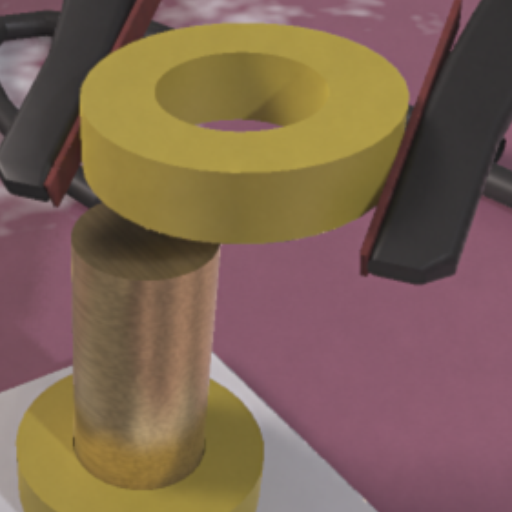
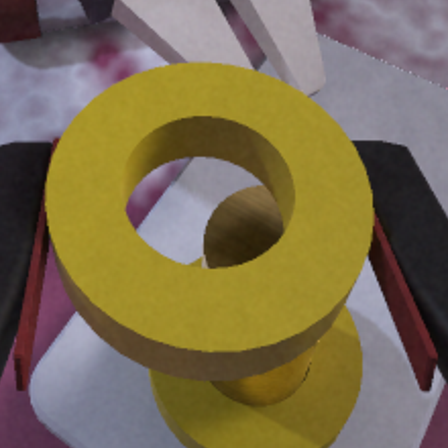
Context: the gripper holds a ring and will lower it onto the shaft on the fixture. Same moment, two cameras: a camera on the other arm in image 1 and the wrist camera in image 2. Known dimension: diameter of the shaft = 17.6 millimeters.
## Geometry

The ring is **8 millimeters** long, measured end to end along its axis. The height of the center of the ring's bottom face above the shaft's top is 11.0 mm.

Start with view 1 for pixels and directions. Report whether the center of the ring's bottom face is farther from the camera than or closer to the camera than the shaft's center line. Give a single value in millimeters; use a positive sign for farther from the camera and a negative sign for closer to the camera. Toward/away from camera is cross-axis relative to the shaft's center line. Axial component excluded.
-1
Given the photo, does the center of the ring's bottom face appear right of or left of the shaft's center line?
Right
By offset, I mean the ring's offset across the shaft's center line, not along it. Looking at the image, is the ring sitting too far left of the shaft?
No
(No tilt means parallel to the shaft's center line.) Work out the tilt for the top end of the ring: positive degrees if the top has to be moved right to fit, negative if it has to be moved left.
+2°
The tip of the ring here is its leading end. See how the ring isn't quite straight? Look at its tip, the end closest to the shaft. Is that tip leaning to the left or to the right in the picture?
Right
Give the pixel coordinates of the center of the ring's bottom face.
(236, 159)
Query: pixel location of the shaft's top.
(145, 235)
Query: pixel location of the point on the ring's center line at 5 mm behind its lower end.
(239, 118)
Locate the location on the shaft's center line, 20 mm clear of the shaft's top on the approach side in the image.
(150, 80)
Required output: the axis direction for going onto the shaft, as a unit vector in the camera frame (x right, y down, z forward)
[0.06, 0.76, 0.65]
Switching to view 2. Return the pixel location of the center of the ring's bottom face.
(203, 225)
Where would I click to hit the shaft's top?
(273, 246)
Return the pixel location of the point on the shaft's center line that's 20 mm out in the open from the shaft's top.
(291, 158)
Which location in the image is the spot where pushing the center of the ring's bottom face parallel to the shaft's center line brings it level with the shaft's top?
(200, 268)
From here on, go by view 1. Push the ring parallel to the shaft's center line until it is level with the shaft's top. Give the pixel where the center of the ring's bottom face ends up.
(229, 242)
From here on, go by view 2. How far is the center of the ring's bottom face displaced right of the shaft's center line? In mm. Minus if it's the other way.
-8
